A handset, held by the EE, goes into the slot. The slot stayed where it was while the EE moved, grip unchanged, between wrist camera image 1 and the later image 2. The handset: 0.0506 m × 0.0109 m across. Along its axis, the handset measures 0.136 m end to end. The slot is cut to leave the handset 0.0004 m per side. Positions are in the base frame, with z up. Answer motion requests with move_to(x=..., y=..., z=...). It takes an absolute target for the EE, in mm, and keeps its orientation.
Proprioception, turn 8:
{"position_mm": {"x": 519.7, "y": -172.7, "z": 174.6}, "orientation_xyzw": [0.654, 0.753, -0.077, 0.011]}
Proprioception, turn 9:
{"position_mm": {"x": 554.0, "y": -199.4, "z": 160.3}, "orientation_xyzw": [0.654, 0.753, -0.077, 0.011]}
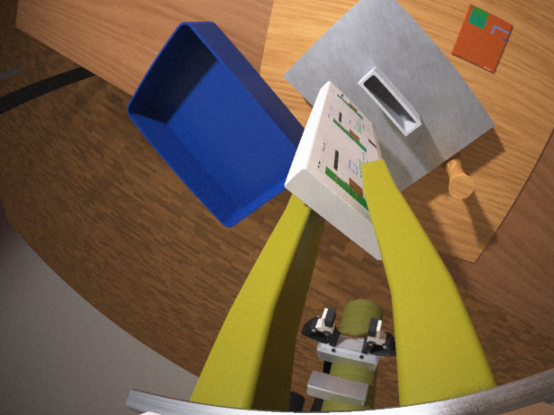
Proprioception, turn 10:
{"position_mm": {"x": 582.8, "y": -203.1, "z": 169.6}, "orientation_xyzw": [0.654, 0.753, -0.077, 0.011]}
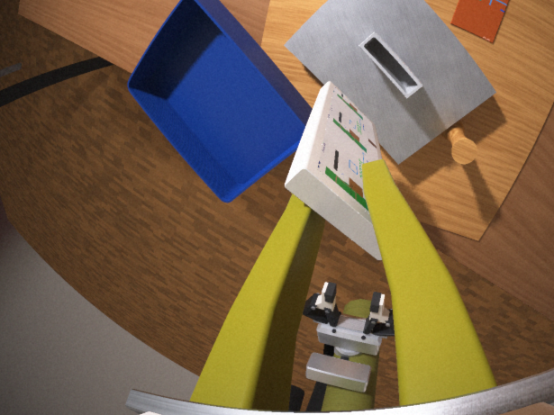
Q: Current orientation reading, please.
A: [0.654, 0.753, -0.077, 0.011]
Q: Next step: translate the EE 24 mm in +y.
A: move_to(x=582.8, y=-179.1, z=169.6)
